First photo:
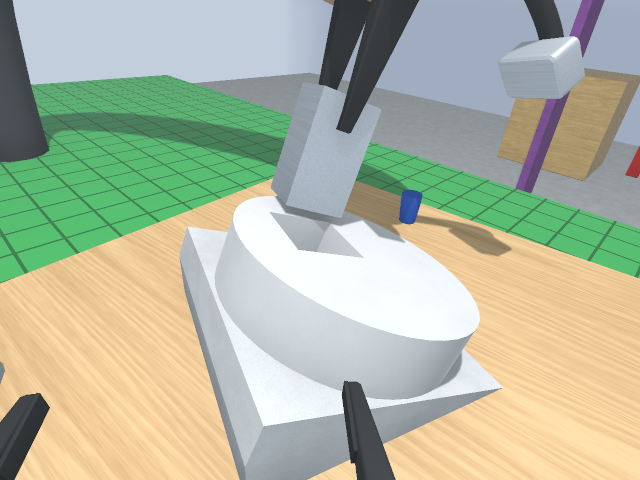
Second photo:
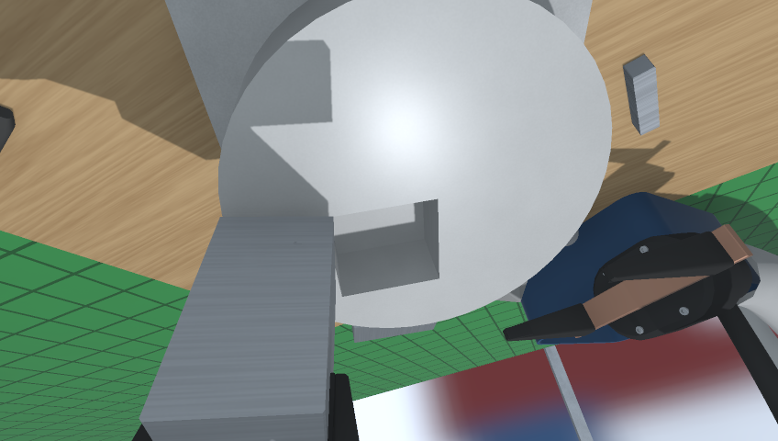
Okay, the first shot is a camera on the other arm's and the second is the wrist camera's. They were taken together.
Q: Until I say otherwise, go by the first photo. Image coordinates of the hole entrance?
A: (315, 234)

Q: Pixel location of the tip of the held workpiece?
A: (304, 202)

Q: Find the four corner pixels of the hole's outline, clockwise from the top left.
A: (269, 211), (329, 222), (364, 257), (298, 249)

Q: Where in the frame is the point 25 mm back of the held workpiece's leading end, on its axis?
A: (316, 167)

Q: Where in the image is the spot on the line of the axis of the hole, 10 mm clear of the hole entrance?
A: (321, 219)

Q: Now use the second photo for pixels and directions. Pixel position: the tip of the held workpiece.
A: (283, 256)

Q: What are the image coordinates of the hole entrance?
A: (386, 251)

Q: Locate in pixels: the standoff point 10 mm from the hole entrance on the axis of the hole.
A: (390, 268)

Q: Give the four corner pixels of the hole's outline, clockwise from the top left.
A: (323, 218), (438, 198), (439, 278), (342, 296)

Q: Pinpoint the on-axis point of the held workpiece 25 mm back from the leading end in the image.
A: (274, 307)

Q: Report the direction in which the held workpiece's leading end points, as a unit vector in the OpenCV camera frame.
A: [-0.08, -0.61, 0.79]

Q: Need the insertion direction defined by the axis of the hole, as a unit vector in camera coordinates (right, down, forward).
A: [-0.17, -0.60, 0.78]

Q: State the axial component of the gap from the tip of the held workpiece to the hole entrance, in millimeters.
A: 3.6

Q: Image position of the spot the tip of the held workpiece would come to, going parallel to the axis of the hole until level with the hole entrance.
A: (283, 250)

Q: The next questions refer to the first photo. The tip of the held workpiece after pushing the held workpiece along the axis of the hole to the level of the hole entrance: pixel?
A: (302, 207)

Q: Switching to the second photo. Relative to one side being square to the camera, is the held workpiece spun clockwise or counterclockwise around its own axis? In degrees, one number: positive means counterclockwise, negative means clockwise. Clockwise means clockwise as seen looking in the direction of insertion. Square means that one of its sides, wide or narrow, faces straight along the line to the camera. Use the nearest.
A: 13

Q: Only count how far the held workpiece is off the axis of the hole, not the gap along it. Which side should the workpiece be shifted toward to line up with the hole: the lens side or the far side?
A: the far side

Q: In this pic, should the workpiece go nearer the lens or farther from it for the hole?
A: Farther

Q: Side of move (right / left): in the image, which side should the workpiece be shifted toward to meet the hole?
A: Right

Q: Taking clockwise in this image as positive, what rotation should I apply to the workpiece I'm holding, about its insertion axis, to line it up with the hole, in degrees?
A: -8°

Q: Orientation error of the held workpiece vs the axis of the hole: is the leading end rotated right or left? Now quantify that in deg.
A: 5 deg right

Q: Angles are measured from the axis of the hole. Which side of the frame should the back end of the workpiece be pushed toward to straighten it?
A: Right

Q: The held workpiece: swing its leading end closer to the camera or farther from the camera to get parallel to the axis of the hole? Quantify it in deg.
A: 0 deg
